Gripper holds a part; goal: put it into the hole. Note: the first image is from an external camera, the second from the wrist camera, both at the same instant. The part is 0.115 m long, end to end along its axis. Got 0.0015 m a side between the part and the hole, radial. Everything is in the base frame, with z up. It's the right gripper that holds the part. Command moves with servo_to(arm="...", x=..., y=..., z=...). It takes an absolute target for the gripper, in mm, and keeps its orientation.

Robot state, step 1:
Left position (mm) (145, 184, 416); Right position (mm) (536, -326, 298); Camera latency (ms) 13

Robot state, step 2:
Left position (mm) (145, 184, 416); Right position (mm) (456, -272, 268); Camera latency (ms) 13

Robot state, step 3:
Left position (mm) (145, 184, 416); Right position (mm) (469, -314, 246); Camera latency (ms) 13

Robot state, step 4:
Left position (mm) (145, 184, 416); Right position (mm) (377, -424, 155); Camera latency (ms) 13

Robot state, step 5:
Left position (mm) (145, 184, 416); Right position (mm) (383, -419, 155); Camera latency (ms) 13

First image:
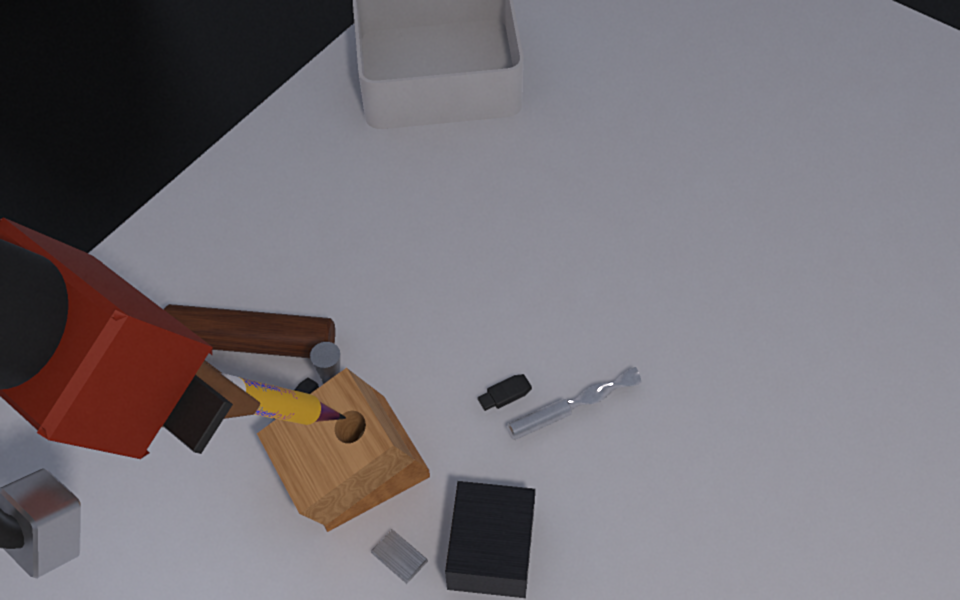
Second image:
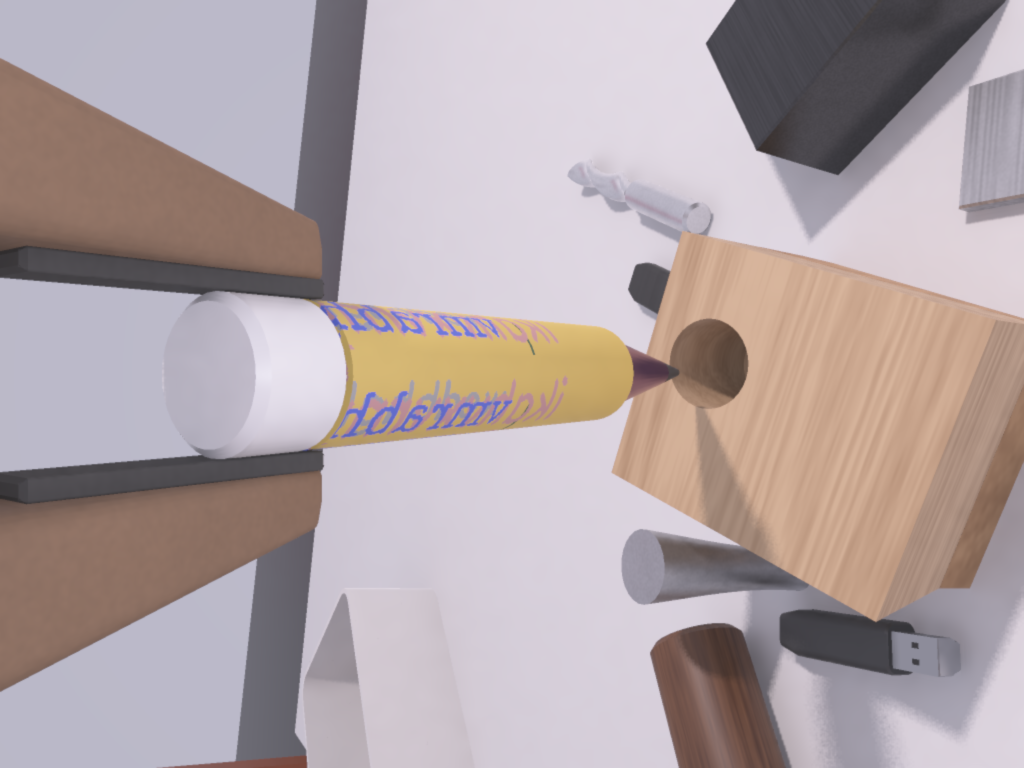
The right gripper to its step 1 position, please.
servo_to(arm="right", x=536, y=-326, z=298)
